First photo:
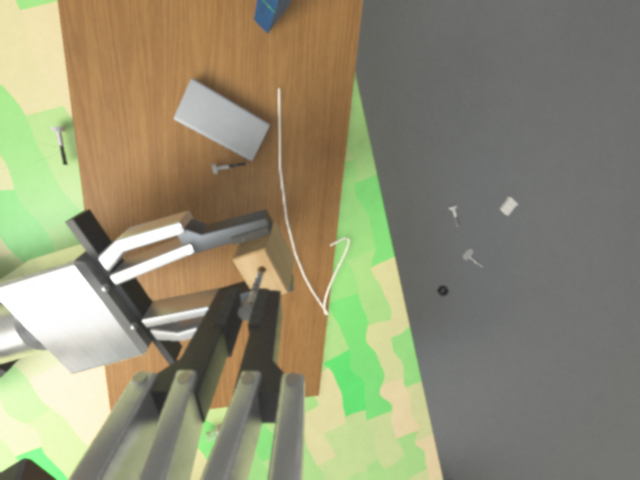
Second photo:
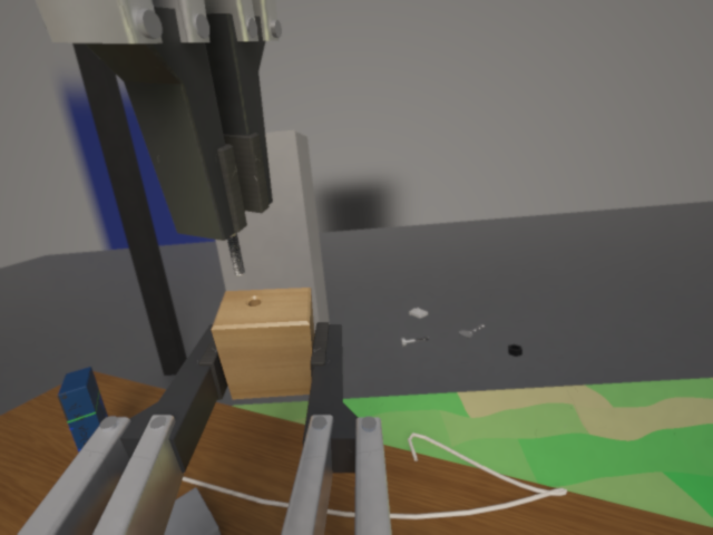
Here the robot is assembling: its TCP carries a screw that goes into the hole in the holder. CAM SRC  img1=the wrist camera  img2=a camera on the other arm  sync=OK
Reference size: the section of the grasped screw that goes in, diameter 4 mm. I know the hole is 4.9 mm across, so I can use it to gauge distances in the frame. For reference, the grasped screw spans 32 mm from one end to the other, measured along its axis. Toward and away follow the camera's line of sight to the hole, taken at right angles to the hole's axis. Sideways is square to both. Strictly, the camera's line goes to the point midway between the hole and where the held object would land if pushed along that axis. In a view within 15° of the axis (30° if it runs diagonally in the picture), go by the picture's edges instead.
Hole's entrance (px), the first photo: (262, 270)
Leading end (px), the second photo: (239, 272)
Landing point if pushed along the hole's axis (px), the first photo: (263, 263)

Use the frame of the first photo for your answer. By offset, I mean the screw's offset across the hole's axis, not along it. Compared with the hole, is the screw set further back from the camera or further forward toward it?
Further forward

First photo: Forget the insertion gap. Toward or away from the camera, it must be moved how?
Away from the camera
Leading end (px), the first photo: (259, 274)
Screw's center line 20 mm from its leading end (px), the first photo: (252, 297)
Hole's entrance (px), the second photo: (254, 301)
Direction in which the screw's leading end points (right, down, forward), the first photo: [0.02, -0.48, 0.87]
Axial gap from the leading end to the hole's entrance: 11.7 mm
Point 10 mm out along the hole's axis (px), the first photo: (259, 279)
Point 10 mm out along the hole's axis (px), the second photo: (250, 280)
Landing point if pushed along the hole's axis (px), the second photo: (245, 297)
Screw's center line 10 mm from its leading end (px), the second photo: (235, 250)

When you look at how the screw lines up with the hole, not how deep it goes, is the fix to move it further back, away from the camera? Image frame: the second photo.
No

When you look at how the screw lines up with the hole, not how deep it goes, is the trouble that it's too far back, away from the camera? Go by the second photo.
Yes
